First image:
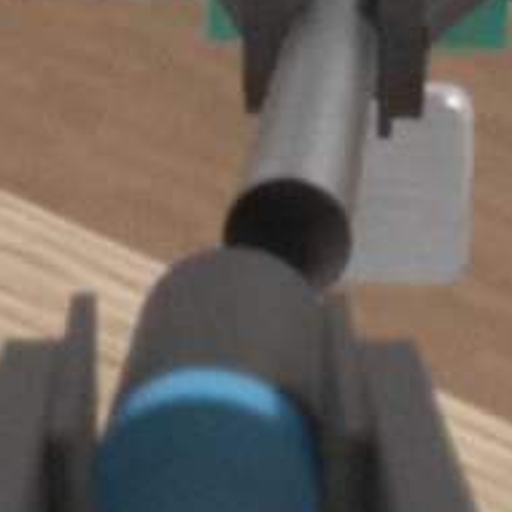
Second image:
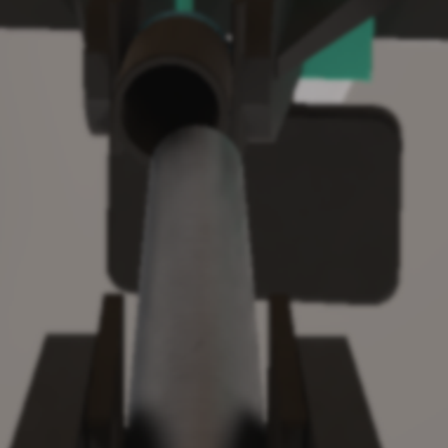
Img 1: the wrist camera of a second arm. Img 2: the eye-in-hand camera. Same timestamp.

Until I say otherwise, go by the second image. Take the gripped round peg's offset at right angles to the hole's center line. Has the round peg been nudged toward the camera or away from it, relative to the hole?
Away from it
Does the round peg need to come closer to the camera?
Yes.
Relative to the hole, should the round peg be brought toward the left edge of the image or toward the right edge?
It should be brought toward the left edge.
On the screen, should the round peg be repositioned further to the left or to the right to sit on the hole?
It should be repositioned further to the left.
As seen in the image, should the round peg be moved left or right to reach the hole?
Left
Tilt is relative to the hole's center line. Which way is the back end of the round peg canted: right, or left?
It's canted right.
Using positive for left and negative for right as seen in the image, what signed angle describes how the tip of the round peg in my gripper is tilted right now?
2.1°
